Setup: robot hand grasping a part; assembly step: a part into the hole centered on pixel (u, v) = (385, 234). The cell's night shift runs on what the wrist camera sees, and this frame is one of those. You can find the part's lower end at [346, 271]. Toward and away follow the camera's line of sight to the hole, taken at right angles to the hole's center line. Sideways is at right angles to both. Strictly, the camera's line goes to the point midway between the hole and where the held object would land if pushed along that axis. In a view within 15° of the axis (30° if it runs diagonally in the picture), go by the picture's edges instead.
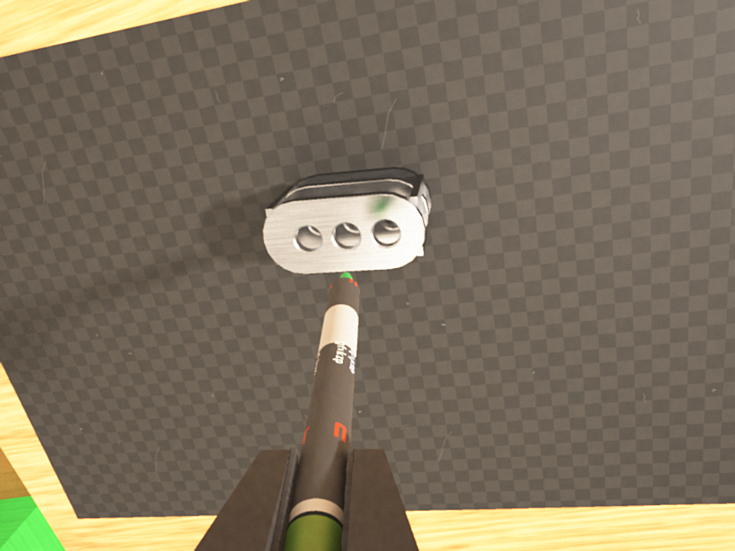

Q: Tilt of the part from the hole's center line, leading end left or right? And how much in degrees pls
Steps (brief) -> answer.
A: Leading end at [346, 271]
50 mm back along its center line: [338, 340]
If it were straight, that would be at [313, 341]
The difference has a component of 22.6 px right
At about 3.52 px/mm, that's 22.6 / 3.52 = 6.4 mm
Its rear end leans asin(6.4 / 50) = 7° that way, so its leading end points left
Answer: left, 7°
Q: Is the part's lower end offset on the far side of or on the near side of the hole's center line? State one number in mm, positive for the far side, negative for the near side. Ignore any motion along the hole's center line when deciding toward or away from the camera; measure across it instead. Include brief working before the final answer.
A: Leading end at [346, 271], hole at [385, 234]
Gap along the axis ≈ 29.9 mm
Pushed straight in, it lands at [360, 242]
Its miss has a component of 17.4 px to the far side
Scale that way ≈ 2.28 px/mm
Offset = 17.4 / 2.28 = 7.6 mm
Answer: 7.6
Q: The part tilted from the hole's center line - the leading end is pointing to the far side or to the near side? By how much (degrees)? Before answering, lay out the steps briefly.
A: If it were straight, the part would be seen about 26° from end-on
It's seen about 23° from end-on
Its rear end leans 26 - 23 = 3° to the near side, so its leading end points to the far side
Answer: far side, 3°
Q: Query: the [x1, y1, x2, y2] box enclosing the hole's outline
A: [371, 220, 399, 247]
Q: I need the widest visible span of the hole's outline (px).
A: 28 px
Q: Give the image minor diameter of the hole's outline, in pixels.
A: 26 px
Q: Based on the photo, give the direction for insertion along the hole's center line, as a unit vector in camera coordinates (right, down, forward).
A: [0.15, -0.40, 0.90]
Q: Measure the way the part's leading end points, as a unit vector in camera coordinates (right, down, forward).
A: [0.01, -0.39, 0.92]
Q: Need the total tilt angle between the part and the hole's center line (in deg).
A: 8°
